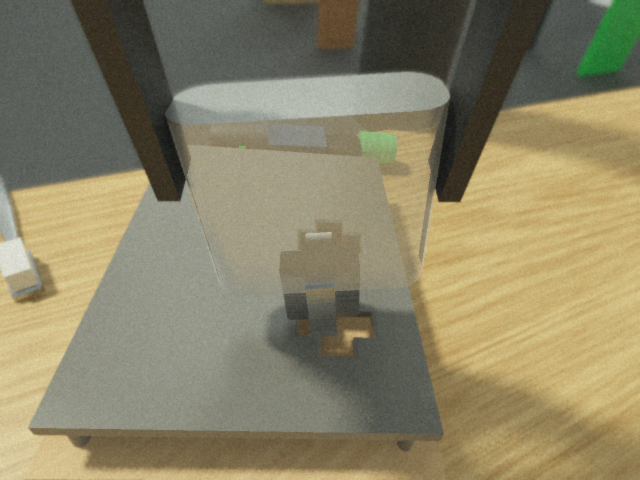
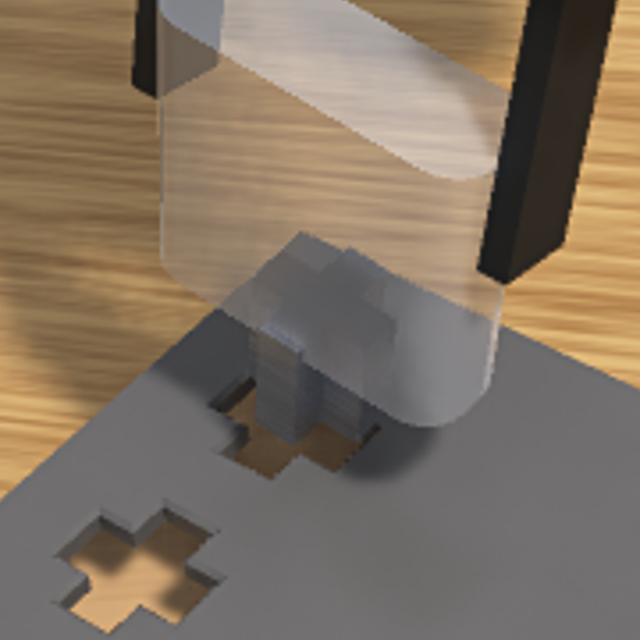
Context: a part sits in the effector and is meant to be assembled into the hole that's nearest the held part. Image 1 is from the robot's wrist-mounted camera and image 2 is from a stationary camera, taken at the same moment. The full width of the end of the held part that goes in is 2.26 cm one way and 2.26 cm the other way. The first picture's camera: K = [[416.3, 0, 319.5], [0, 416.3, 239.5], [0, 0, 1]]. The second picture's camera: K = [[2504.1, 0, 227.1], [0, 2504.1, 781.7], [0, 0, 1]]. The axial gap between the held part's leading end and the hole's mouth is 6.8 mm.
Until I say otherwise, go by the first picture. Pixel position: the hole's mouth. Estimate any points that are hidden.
(336, 321)
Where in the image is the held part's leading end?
(323, 308)
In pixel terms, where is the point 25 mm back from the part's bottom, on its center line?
(318, 253)
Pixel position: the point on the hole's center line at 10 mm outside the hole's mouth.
(340, 301)
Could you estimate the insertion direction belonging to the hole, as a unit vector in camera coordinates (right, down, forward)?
[-0.09, 0.74, 0.66]
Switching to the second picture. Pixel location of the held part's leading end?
(317, 396)
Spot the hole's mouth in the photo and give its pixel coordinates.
(293, 416)
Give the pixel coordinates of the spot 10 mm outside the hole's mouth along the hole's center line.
(288, 371)
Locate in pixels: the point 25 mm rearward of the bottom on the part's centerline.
(324, 288)
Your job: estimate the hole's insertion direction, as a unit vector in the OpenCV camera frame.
[0.10, 0.60, 0.79]
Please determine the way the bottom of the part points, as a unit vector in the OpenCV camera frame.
[-0.02, 0.53, 0.85]
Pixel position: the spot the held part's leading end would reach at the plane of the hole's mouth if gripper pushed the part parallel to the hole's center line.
(319, 426)
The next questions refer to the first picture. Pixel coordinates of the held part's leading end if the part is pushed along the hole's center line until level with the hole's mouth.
(321, 321)
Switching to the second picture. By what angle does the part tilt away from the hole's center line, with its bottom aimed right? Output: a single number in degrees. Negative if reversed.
-6
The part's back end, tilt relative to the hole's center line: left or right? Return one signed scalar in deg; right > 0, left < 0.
+6
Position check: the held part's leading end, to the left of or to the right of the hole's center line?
right
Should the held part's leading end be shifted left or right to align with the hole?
left
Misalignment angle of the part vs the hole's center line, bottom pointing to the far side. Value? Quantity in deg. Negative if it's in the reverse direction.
+6
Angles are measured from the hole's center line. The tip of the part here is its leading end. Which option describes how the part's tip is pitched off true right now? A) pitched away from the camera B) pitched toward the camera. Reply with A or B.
A
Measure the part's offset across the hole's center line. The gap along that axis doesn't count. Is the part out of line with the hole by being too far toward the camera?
Yes
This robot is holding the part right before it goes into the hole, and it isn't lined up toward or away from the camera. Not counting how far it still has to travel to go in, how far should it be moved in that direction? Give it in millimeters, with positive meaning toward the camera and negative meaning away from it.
-3.1 mm
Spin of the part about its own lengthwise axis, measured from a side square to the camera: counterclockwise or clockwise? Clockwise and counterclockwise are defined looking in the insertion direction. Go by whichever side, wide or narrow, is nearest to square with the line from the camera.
clockwise
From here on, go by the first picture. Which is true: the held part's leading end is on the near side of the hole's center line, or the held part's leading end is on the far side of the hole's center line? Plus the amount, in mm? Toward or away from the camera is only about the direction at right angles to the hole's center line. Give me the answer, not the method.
1.4 mm to the near side
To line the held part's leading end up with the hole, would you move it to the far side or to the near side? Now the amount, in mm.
1.4 mm to the far side
